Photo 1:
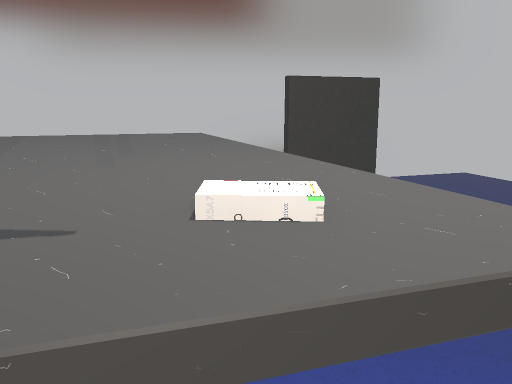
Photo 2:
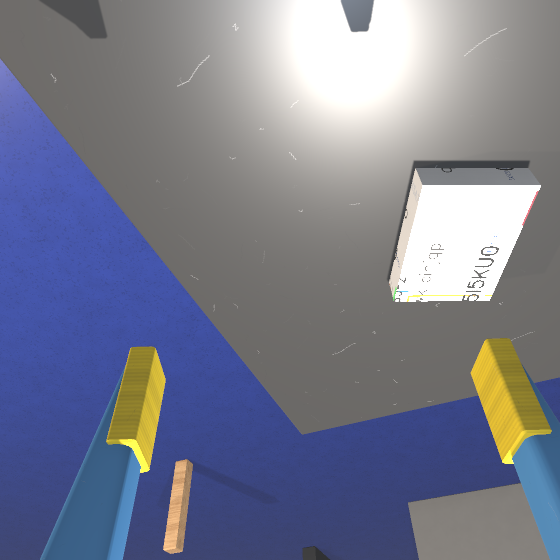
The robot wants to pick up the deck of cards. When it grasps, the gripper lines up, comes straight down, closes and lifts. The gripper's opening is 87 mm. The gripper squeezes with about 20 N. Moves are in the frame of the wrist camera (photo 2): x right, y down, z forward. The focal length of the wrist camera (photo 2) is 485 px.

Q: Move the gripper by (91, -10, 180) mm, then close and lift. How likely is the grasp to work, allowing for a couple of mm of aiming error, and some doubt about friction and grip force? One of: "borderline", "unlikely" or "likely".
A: borderline
